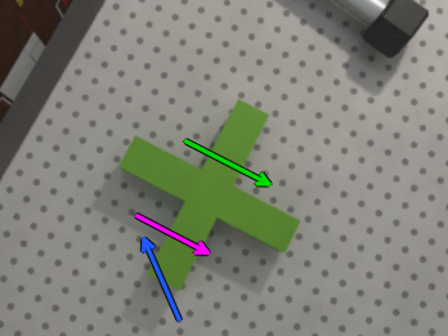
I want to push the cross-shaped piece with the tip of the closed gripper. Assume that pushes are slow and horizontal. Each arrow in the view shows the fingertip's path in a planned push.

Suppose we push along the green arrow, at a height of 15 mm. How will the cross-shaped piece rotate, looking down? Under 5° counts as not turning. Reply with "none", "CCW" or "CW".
CW
